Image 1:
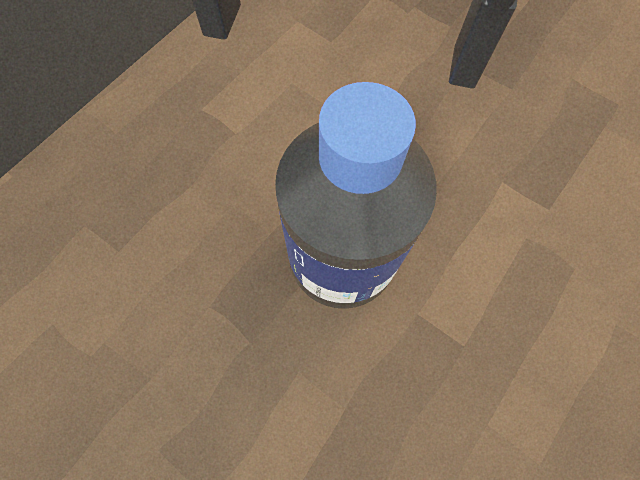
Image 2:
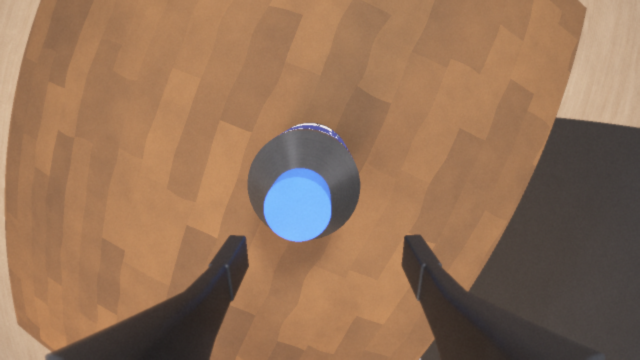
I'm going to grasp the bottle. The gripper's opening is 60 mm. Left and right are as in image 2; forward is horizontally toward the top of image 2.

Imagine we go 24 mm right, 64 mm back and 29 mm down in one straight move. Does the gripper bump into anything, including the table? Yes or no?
No
